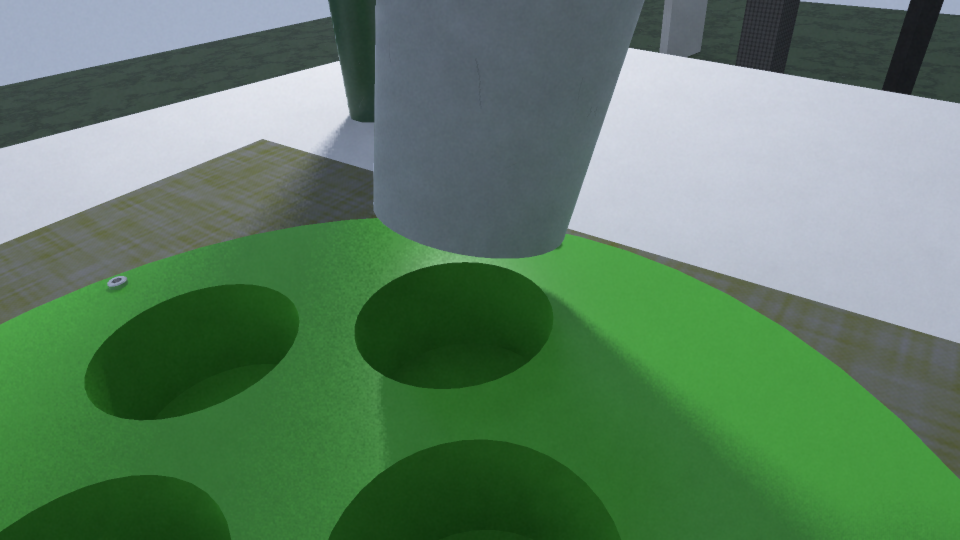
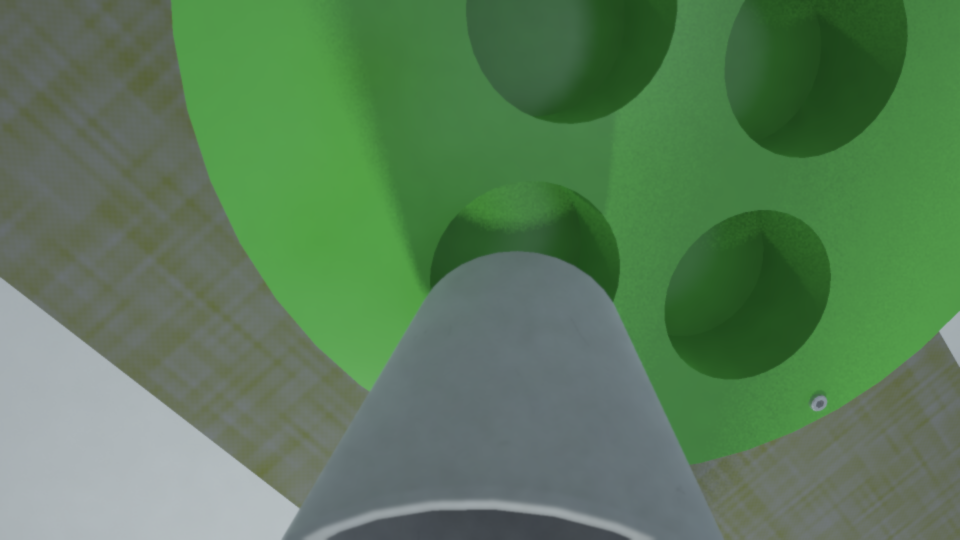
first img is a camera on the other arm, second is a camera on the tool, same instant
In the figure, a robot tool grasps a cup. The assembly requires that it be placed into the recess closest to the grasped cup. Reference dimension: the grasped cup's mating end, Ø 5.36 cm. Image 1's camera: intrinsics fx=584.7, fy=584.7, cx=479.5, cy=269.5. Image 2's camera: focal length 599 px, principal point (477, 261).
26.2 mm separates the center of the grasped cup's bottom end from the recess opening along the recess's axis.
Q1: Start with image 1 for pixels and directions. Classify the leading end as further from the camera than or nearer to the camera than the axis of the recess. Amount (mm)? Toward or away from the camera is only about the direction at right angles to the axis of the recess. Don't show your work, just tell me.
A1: 11.2 mm further
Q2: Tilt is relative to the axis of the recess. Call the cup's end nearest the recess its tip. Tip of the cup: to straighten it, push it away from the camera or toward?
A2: Away
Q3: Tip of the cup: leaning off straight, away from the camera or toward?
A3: Toward
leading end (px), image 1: (470, 216)
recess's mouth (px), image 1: (453, 316)
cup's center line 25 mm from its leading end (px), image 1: (485, 127)
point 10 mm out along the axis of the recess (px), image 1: (450, 288)
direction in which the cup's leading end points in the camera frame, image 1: [-0.17, 0.89, 0.43]
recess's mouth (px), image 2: (527, 278)
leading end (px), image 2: (517, 350)
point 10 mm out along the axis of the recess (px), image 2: (536, 289)
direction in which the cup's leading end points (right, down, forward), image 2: [0.09, -0.37, 0.92]
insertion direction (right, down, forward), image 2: [-0.17, -0.29, 0.94]
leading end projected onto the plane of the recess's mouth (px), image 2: (496, 312)
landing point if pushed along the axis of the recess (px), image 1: (476, 291)
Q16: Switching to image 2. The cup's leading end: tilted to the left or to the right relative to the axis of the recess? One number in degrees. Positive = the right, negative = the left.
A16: 15
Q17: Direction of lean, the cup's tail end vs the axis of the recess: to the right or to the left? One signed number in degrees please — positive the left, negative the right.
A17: 15
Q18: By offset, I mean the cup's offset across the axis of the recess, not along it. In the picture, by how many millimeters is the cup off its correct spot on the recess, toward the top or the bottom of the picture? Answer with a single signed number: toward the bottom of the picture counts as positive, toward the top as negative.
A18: +10.0 mm
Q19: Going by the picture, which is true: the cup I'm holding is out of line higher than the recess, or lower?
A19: lower
